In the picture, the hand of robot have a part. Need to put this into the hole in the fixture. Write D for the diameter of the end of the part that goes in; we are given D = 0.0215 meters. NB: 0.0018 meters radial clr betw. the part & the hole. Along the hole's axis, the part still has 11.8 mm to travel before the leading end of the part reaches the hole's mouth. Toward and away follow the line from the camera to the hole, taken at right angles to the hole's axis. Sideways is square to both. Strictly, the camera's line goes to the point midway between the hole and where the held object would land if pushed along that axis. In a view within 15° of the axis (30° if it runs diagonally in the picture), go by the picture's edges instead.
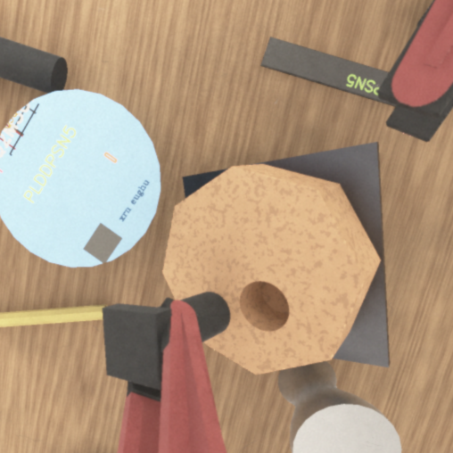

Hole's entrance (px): (263, 306)
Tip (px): (210, 312)
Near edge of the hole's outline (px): (283, 293)
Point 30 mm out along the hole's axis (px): (233, 329)
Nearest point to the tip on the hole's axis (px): (252, 314)
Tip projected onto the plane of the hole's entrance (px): (223, 305)
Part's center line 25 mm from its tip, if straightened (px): (181, 331)

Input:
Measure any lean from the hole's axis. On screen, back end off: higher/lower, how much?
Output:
Higher, 5°

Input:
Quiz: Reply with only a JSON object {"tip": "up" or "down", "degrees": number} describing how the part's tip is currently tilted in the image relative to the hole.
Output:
{"tip": "down", "degrees": 5}

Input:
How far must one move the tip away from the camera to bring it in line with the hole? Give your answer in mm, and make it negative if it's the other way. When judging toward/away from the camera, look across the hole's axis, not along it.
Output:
-19

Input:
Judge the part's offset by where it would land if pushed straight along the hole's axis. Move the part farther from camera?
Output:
No

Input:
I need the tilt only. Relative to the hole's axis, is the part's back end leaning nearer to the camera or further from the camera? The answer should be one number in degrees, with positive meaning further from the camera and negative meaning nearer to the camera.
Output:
-6

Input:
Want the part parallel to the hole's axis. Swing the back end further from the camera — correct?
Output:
Yes
